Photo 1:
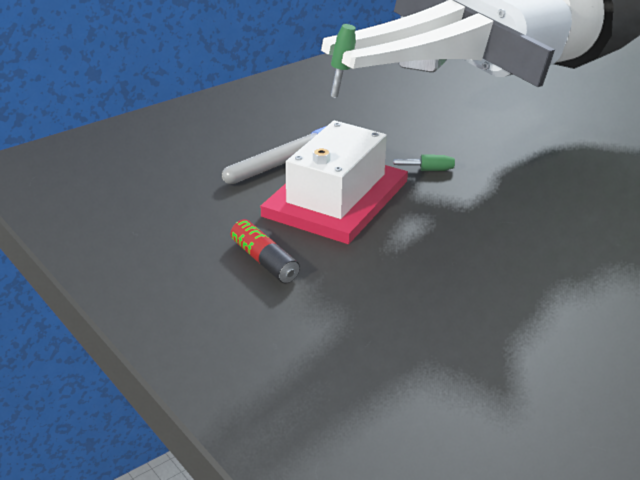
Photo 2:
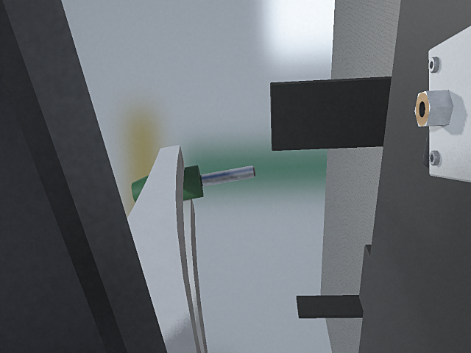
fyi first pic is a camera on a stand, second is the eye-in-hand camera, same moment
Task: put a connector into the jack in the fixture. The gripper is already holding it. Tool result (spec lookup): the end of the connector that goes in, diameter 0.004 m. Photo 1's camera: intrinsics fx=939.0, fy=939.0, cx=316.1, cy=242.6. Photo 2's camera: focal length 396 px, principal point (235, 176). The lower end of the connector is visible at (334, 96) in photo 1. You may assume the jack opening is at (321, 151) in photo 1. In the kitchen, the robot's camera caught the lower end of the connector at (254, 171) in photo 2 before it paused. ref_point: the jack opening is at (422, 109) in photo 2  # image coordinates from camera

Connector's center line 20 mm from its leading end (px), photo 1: (341, 62)
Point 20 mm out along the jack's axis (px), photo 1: (322, 121)
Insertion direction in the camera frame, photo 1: [-0.01, 0.82, 0.57]
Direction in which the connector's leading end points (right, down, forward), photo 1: [-0.18, 0.82, 0.54]
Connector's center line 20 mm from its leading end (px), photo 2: (194, 182)
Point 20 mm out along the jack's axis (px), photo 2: (347, 112)
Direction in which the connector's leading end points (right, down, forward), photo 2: [0.98, -0.18, 0.02]
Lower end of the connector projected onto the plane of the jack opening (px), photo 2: (400, 165)
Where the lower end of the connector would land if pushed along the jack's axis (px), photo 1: (332, 171)
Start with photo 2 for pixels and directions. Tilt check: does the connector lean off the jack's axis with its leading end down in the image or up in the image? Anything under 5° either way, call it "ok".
Up
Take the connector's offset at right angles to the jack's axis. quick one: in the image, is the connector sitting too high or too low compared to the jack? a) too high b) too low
b
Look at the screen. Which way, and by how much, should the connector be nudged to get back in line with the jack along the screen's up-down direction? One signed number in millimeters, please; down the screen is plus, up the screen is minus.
-16.4 mm
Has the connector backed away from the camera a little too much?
Yes
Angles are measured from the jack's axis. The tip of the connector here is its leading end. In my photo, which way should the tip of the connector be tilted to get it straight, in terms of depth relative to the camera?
Toward the camera
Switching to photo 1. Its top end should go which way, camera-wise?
Toward the camera.
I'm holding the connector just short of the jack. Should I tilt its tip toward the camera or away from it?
Away from the camera.
